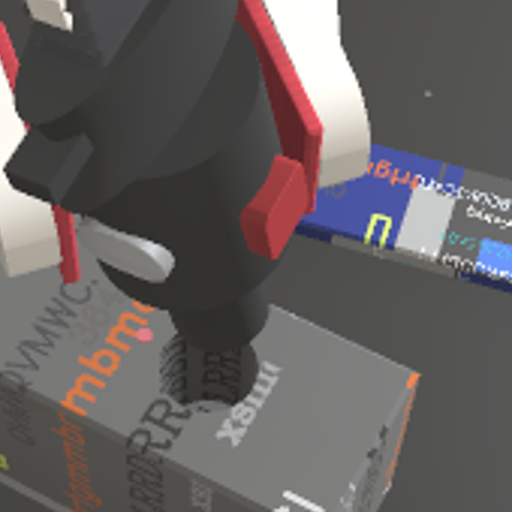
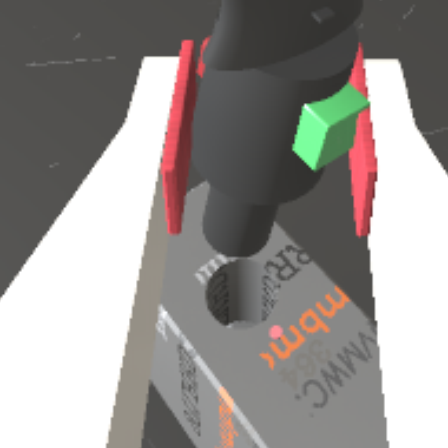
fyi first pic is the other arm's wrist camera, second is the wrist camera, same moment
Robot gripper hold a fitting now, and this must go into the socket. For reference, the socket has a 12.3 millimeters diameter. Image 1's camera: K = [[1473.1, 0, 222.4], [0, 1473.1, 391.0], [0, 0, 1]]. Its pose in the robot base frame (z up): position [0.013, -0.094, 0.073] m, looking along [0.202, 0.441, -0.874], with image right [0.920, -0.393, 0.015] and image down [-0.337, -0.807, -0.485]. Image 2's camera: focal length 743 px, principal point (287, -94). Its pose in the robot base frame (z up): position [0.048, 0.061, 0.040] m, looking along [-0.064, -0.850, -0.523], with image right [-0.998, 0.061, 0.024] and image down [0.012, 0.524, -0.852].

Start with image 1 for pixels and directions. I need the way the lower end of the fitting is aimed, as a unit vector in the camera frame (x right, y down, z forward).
[0.15, 0.41, 0.90]

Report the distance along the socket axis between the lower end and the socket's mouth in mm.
15 mm

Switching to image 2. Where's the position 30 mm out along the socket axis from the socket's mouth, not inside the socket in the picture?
(239, 175)

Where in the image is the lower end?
(236, 228)

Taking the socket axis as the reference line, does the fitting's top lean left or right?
right

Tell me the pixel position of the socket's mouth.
(241, 292)

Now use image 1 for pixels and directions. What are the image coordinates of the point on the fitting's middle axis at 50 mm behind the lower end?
(131, 26)

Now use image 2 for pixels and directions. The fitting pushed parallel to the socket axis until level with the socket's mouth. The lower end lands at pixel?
(237, 283)

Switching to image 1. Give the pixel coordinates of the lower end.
(221, 310)

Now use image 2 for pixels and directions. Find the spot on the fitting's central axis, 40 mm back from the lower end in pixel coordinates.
(285, 40)

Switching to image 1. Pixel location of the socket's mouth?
(208, 367)

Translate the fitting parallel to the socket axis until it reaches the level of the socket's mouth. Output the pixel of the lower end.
(219, 376)

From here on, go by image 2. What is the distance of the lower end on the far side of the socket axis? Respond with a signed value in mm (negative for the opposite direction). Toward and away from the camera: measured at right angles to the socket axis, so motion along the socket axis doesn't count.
2

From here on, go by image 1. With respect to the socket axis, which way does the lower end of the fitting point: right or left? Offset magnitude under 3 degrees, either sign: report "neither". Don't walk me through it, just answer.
right

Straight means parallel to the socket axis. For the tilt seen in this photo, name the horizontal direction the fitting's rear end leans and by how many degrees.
Left, 9°
